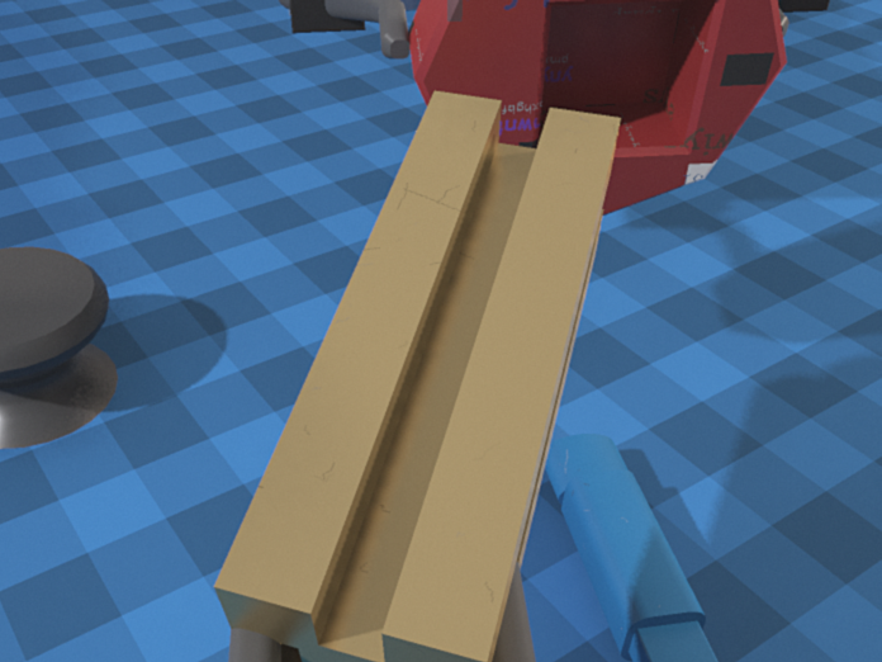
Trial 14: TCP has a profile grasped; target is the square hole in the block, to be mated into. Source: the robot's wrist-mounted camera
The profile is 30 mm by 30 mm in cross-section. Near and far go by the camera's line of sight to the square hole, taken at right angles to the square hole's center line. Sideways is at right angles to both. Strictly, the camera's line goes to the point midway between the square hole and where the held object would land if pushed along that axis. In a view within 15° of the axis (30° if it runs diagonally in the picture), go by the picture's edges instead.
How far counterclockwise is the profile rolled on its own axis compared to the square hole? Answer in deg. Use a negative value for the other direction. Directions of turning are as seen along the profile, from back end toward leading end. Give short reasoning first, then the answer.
Across its leading end, its midline runs from (434, 163) to (606, 192)
Matched to the square hole, that would run from (434, 163) to (606, 192)
So it's rolled about 0°
=> 0
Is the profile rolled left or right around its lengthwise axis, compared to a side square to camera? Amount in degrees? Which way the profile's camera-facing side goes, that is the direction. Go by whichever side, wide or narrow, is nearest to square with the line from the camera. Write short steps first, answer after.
Across its leading end, its midline runs from (434, 163) to (606, 192)
Square to the camera, that would run from (435, 152) to (603, 203)
So it's rolled about 10° left
=> left, 10°
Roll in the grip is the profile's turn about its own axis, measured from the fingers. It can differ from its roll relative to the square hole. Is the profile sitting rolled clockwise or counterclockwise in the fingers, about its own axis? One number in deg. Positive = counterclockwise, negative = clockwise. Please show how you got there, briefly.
Across its leading end, its midline runs from (434, 163) to (606, 192)
Square in the fingers, that would run from (434, 162) to (606, 193)
So it's rolled about 1° counterclockwise
=> +1
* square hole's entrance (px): (622, 82)
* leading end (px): (518, 177)
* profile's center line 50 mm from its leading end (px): (444, 404)
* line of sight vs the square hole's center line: 31°
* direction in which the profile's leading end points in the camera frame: [0.30, -0.76, 0.58]
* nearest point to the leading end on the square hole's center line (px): (664, 171)
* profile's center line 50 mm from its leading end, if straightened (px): (572, 381)
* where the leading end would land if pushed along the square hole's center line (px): (495, 87)
